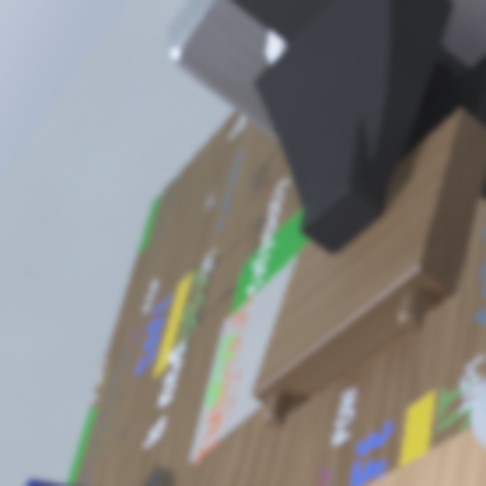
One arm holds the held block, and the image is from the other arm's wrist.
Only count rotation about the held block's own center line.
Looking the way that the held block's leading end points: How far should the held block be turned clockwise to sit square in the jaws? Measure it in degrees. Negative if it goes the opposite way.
-2

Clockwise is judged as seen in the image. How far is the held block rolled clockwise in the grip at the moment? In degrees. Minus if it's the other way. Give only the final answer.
-2
